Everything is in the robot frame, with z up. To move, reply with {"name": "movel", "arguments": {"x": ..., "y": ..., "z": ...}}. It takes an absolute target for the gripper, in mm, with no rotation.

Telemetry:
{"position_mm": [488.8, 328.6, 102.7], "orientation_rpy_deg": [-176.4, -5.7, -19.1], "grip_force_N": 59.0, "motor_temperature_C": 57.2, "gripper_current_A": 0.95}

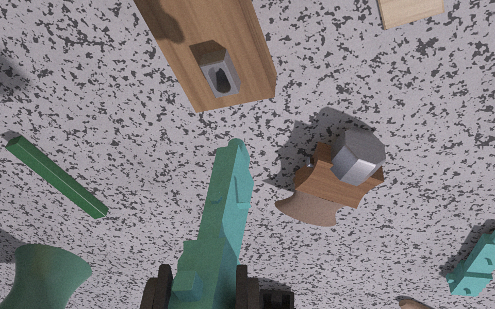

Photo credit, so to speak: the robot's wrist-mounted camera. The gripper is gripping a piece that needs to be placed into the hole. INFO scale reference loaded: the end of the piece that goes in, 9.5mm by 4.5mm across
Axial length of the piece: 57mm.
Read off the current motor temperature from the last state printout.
57.2 C

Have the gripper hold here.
{"name": "movel", "arguments": {"x": 488.8, "y": 328.6, "z": 102.7}}

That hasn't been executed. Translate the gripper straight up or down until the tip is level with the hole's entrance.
{"name": "movel", "arguments": {"x": 488.8, "y": 328.6, "z": 77.9}}
